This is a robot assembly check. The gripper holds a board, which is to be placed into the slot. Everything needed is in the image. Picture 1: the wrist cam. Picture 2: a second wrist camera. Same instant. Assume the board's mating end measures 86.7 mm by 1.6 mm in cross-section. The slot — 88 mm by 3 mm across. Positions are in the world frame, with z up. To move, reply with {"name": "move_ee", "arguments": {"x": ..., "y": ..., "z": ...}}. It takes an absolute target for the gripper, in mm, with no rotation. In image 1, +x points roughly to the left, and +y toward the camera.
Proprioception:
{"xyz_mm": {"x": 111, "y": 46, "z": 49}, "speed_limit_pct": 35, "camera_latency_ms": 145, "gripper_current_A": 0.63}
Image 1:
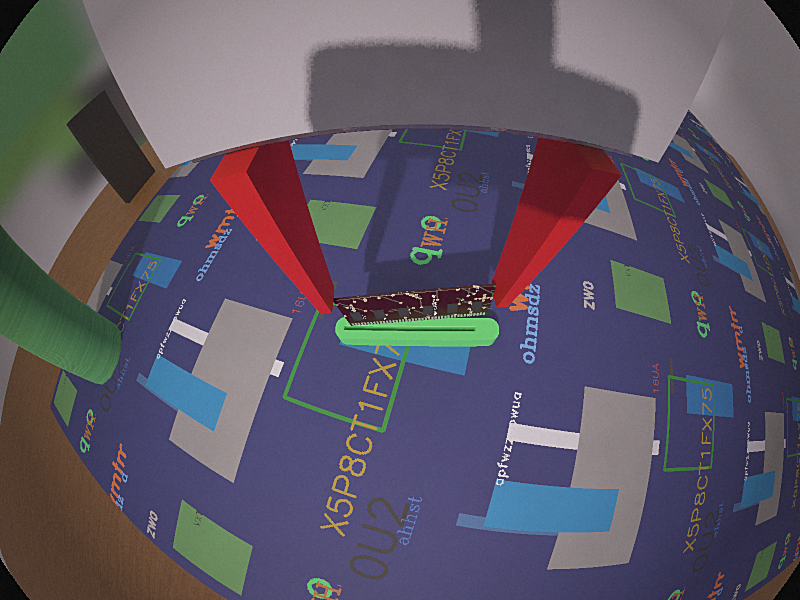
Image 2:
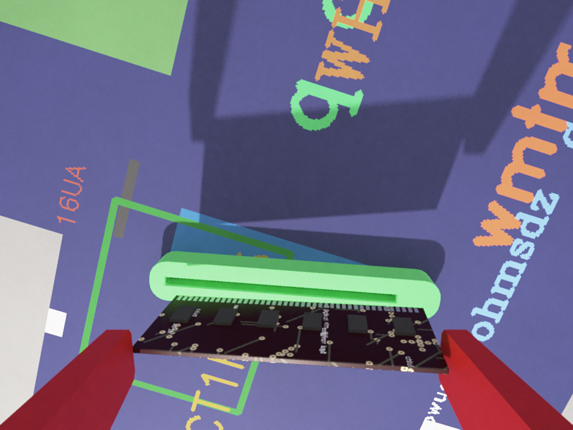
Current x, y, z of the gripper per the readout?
{"x": 111, "y": 46, "z": 49}
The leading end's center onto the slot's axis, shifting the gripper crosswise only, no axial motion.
{"name": "move_ee", "arguments": {"x": 117, "y": 47, "z": 49}}
